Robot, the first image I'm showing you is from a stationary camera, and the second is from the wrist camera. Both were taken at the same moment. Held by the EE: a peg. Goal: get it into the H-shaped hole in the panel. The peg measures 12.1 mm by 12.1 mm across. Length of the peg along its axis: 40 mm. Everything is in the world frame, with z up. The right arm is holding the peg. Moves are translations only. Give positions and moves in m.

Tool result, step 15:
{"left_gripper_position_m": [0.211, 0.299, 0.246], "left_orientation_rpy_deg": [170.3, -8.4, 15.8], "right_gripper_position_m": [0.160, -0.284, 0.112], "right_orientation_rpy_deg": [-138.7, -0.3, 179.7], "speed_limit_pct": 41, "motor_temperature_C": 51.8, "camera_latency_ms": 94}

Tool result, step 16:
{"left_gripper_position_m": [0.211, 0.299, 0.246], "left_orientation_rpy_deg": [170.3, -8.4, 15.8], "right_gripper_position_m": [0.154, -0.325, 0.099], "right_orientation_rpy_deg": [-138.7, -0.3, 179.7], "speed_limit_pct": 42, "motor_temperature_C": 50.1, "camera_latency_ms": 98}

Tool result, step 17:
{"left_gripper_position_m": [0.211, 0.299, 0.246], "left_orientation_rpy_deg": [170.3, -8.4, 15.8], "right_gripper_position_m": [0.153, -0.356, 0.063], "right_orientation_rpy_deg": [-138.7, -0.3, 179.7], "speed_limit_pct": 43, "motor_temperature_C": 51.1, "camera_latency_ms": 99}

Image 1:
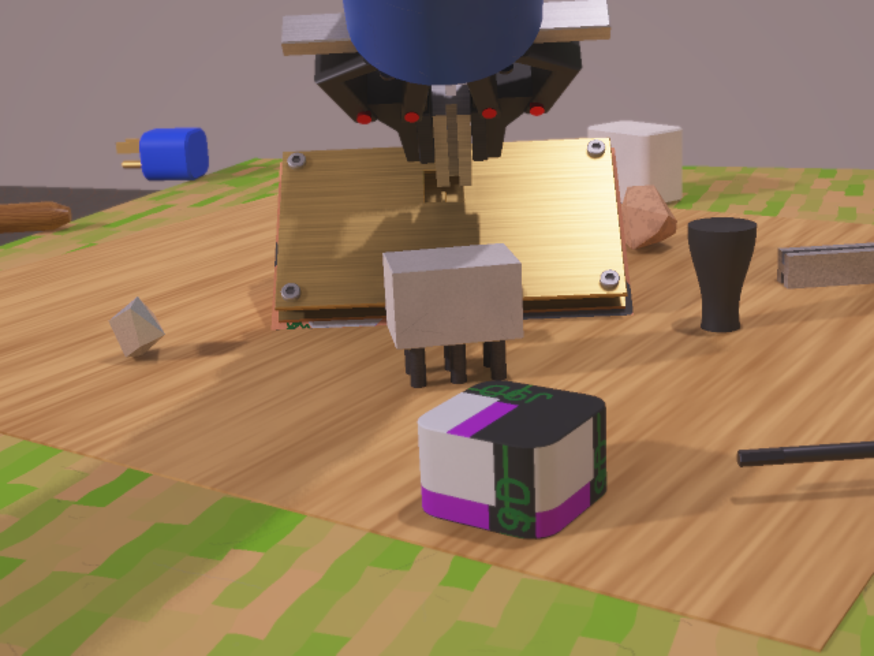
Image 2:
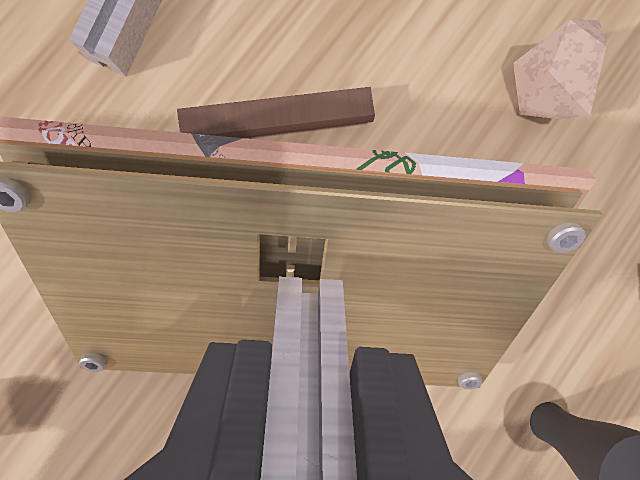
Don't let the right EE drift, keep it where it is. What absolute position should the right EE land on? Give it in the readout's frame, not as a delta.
[0.153, -0.356, 0.063]
